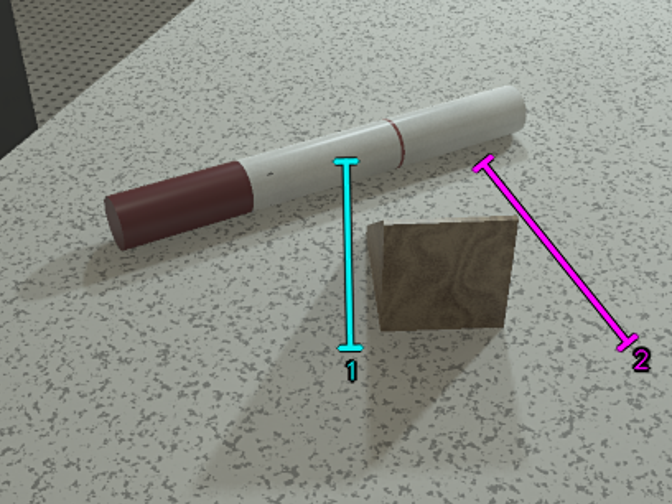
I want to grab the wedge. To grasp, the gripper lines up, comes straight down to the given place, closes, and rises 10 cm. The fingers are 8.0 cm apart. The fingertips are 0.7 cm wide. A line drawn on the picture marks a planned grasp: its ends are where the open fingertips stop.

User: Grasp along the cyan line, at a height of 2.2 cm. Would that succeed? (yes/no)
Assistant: no
